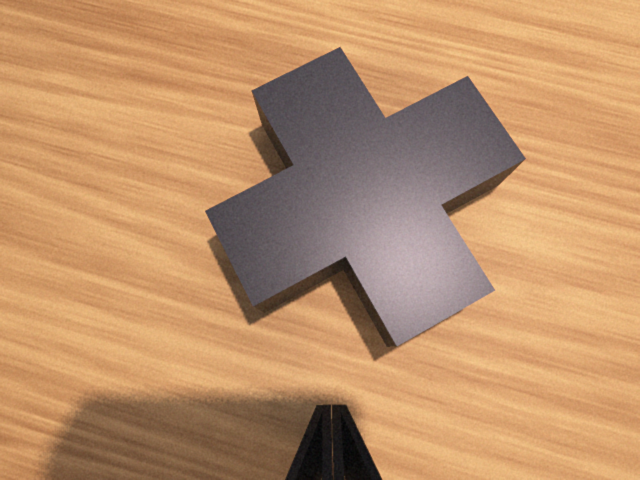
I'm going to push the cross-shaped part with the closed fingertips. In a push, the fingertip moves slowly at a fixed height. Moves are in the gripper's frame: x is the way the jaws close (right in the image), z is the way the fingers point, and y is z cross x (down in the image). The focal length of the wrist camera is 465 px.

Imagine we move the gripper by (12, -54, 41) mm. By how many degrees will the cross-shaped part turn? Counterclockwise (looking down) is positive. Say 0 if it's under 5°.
0

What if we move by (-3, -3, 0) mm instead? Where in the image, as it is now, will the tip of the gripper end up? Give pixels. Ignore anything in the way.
(318, 424)
